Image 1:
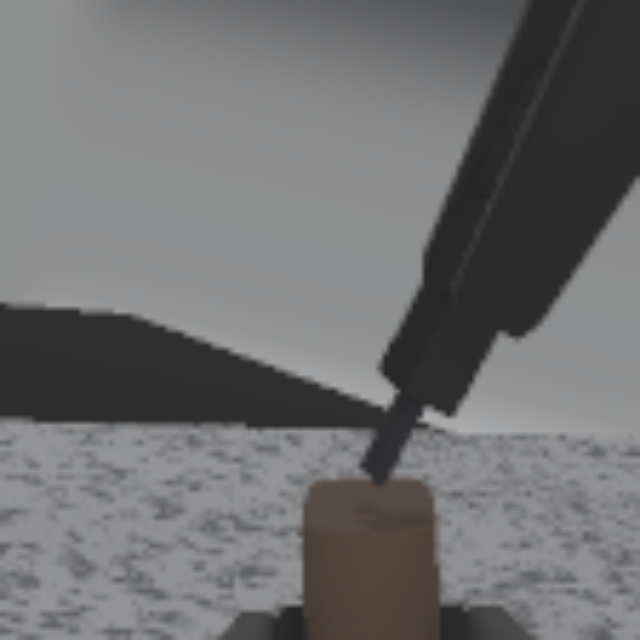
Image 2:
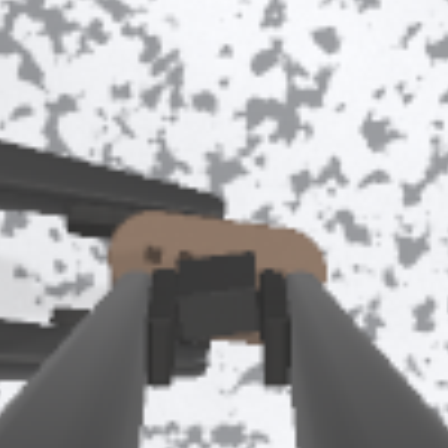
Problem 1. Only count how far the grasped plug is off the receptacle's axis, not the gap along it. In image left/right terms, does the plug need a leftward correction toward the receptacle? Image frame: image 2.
Yes

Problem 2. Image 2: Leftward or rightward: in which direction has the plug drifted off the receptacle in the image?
Rightward

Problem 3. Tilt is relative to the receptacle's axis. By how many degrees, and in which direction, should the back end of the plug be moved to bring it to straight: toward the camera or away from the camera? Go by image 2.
29°, away from the camera

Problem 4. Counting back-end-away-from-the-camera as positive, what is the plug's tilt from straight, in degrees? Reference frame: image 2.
-29 degrees

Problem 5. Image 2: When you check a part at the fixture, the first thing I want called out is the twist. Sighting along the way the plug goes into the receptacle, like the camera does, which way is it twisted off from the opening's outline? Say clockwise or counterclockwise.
counterclockwise
